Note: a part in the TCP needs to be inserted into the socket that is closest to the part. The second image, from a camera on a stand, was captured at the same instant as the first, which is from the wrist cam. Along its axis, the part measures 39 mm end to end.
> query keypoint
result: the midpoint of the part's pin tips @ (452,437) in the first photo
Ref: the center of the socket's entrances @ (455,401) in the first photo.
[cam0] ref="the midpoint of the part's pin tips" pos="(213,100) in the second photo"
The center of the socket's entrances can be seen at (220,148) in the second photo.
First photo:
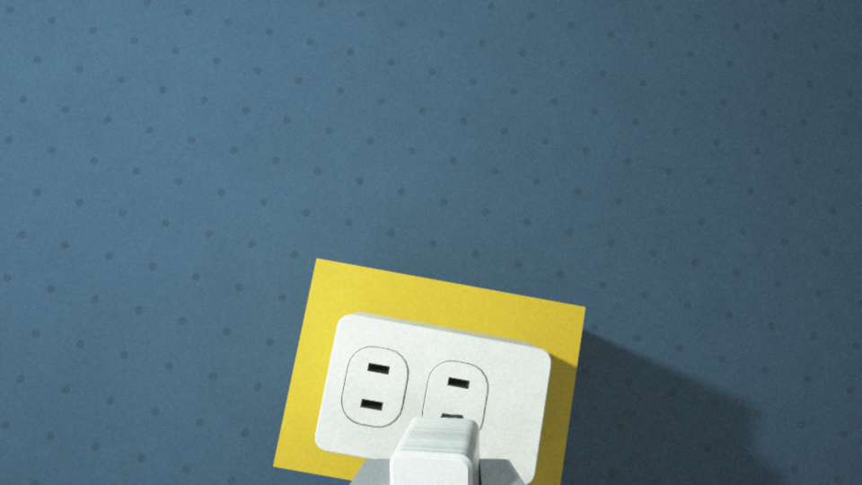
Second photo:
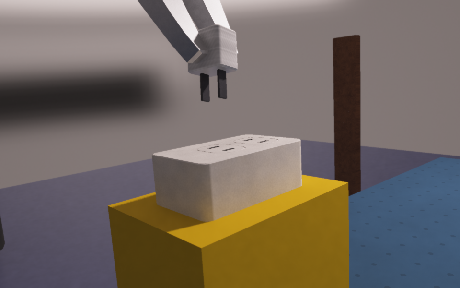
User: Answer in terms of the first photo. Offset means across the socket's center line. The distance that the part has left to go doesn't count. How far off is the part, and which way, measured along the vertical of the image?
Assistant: 4.9 mm toward the bottom
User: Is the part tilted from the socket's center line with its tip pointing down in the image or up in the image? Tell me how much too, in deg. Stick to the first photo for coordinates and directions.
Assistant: 7° up
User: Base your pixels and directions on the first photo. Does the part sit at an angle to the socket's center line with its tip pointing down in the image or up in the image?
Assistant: Up
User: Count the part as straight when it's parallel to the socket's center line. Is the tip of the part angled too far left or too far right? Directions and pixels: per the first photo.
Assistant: Too far right
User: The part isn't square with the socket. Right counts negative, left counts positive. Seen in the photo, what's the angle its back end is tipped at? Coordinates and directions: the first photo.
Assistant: 11°
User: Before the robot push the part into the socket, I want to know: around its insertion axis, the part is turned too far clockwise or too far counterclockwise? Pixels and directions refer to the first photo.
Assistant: Too far counterclockwise
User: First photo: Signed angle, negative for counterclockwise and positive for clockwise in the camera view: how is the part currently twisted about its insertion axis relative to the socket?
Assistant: -10°
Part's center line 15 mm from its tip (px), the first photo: (445,460)
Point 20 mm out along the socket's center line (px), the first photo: (459,414)
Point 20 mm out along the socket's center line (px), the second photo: (218,113)
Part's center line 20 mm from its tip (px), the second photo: (212,65)
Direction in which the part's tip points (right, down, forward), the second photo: [0.04, 1.00, -0.05]
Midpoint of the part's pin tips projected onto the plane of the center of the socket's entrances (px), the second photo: (217,147)
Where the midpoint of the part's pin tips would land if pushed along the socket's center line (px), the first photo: (448,415)
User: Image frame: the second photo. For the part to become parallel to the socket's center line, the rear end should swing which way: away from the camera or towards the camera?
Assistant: Towards
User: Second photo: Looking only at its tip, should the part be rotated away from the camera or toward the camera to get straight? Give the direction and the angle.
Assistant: Away from the camera, 13°
